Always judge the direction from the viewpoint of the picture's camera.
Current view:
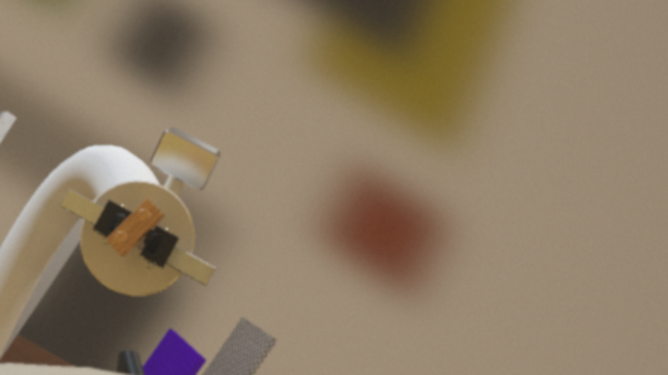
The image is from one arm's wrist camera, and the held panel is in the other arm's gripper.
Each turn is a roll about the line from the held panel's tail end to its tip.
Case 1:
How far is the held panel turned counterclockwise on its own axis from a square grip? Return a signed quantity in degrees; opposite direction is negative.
-16.8
